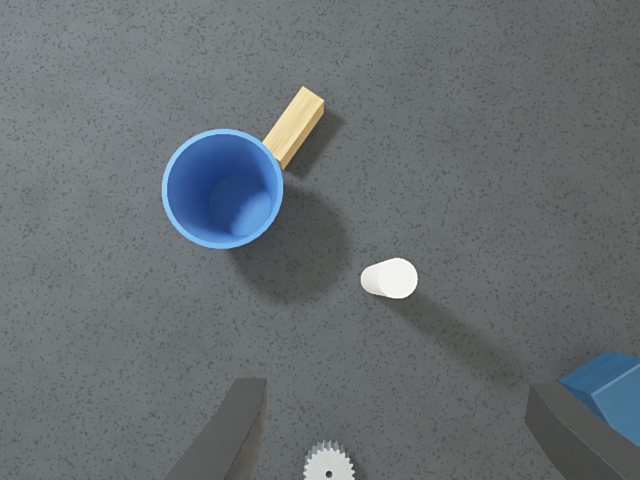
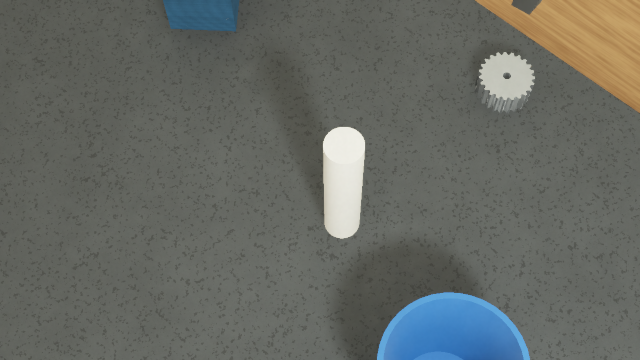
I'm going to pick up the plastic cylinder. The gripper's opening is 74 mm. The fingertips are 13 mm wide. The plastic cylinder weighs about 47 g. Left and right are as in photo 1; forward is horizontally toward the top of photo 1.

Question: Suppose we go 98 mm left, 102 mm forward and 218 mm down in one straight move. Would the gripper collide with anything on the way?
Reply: Yes.
